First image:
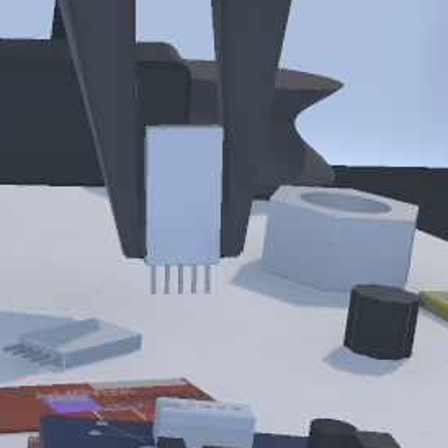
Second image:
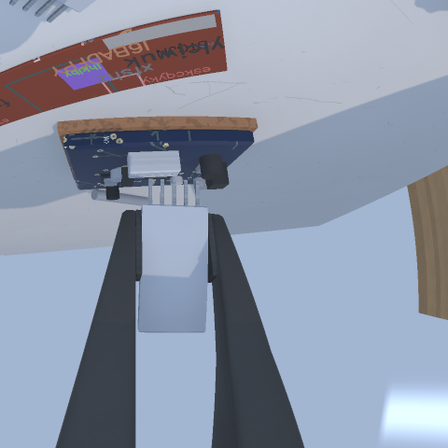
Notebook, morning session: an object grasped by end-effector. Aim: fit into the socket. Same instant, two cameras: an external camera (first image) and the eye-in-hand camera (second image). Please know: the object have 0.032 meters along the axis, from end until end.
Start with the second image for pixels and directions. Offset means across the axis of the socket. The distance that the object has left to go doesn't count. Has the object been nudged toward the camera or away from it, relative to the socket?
Toward it

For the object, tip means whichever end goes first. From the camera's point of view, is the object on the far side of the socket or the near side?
The near side

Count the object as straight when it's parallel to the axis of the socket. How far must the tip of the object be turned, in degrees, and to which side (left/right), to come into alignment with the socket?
5 degrees, left

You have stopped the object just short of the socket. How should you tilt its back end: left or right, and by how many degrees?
Right, 5°

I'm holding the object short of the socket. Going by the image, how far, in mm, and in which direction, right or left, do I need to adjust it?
5 mm, left

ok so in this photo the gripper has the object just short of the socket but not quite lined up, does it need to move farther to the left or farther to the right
farther to the left

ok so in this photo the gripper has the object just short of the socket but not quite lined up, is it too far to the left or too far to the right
too far to the right
